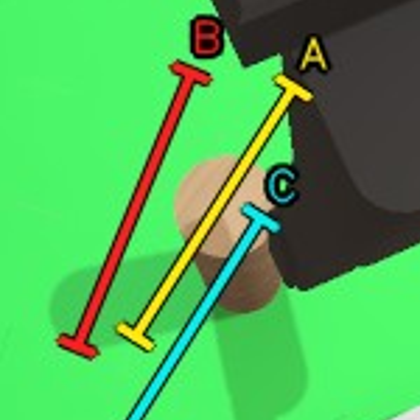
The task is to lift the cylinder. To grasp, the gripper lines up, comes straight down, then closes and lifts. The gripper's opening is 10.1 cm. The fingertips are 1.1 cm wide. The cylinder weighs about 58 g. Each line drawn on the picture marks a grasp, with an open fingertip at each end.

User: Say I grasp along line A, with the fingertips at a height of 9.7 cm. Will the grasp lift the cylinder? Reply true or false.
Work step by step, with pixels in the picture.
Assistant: Open fingertips: (135, 336) and (293, 87)
Way in: clear.
The fingers overlap it by 0.8 cm from their tips.
Width at the pads: 3.3 cm
Once gripped, the pads press on it head-on.
Weight: about 58 g
Center of mass: (236, 246), 0.4 cm horizontally from the middle of where it's gripped
The pads can hold that.
Answer: true
